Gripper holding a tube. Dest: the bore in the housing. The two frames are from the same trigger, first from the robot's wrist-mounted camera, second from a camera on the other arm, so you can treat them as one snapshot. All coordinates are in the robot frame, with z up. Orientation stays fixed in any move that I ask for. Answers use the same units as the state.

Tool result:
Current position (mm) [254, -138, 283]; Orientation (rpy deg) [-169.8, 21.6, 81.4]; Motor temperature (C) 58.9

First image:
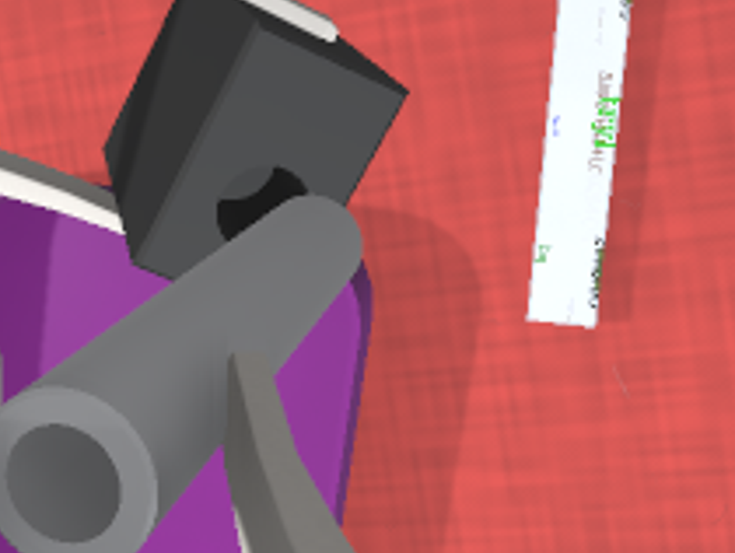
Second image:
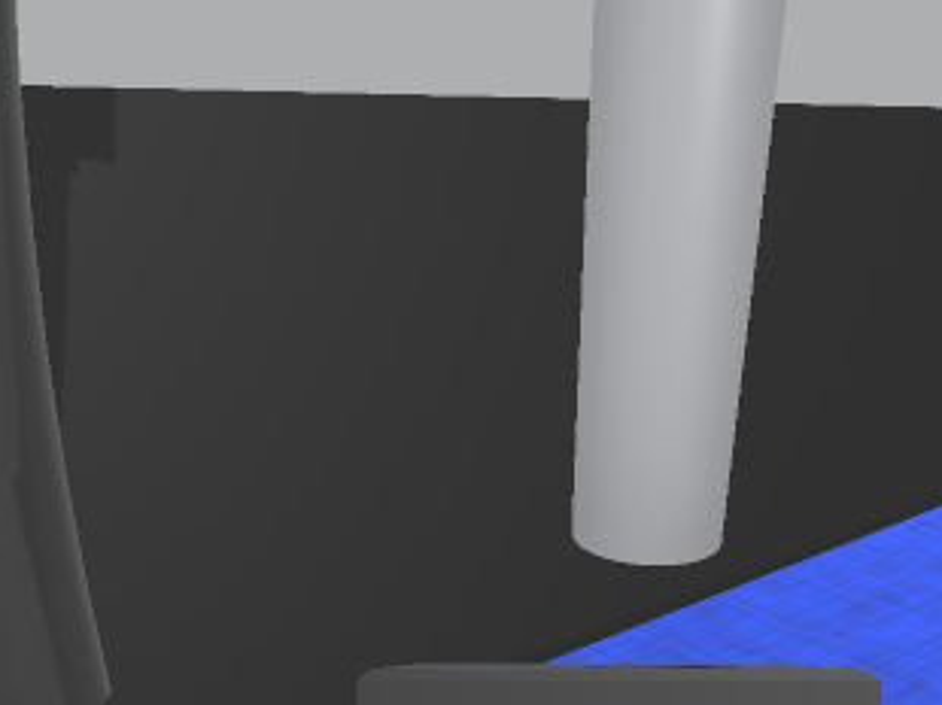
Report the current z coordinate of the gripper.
283 mm
